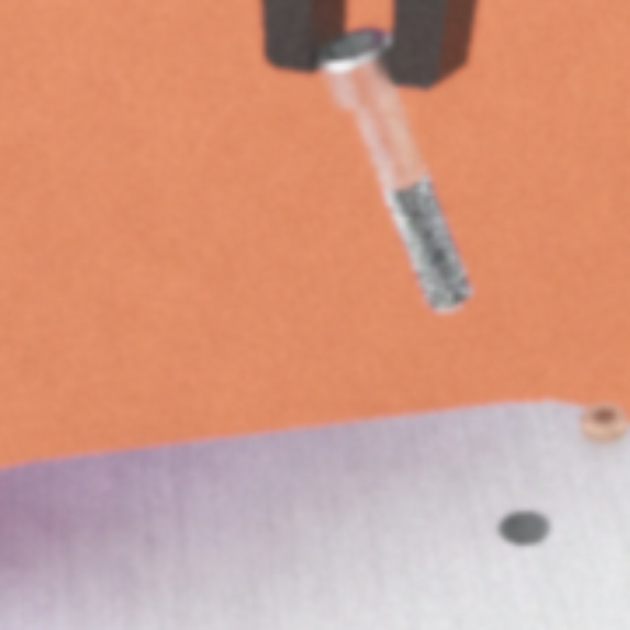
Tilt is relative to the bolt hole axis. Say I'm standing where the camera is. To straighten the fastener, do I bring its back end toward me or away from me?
Toward
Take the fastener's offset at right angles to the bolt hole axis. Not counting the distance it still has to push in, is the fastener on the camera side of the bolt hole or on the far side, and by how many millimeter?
On the far side, 4.0 mm.
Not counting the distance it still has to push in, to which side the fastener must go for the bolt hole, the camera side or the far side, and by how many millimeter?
To the camera side, 4.0 mm.
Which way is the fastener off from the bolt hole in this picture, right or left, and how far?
Left, 5.2 mm
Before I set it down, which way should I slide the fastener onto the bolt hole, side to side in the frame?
Right
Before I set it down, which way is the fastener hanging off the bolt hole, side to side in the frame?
Left
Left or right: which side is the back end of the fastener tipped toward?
Left
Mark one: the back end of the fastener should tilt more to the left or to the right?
right
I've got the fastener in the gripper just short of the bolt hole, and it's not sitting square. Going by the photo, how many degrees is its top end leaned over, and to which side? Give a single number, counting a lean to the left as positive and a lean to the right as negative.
15°
